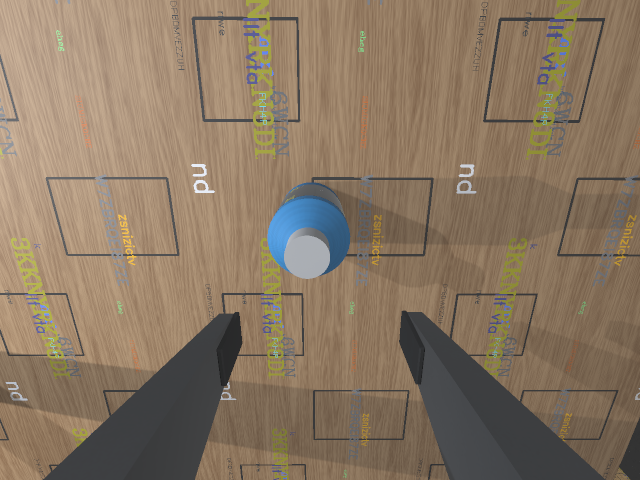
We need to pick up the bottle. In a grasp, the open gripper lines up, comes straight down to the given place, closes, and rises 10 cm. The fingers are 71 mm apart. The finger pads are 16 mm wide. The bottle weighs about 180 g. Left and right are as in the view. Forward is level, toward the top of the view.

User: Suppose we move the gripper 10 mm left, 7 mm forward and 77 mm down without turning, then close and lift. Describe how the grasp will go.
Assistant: It's held firmly, and lifts cleanly.

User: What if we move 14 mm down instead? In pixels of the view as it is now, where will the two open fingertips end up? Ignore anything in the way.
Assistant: [248, 310] and [392, 309]

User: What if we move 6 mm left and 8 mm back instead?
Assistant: [228, 342] and [384, 341]
